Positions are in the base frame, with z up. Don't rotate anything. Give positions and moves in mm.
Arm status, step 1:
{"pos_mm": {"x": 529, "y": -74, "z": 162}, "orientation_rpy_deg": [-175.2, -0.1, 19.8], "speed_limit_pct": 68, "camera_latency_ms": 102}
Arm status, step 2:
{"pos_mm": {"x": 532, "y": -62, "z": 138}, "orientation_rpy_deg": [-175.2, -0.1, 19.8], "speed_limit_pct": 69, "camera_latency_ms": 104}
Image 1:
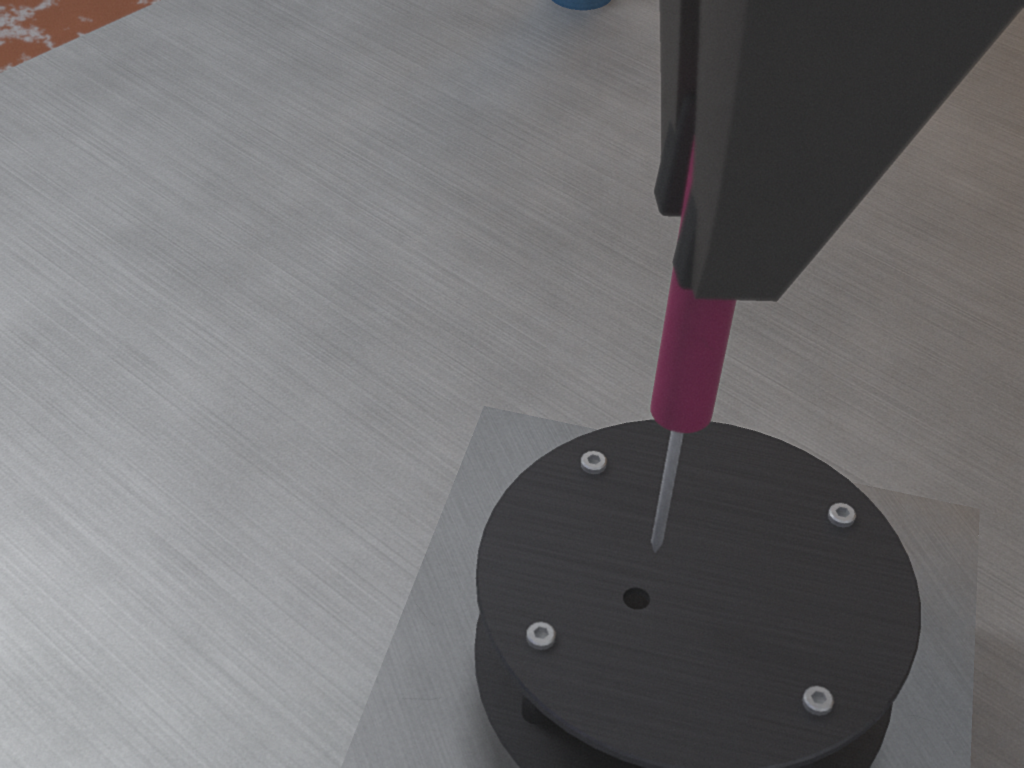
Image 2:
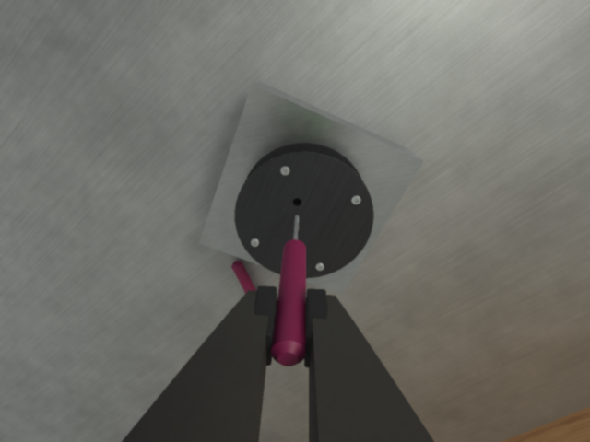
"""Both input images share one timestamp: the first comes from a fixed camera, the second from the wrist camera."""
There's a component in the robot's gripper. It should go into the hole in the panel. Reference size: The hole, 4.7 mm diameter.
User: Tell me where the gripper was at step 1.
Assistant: {"x": 529, "y": -74, "z": 162}

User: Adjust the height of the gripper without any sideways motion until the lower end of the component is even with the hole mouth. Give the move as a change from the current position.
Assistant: {"x": 0, "y": 0, "z": -12}

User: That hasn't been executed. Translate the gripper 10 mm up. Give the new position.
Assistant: {"x": 532, "y": -62, "z": 148}
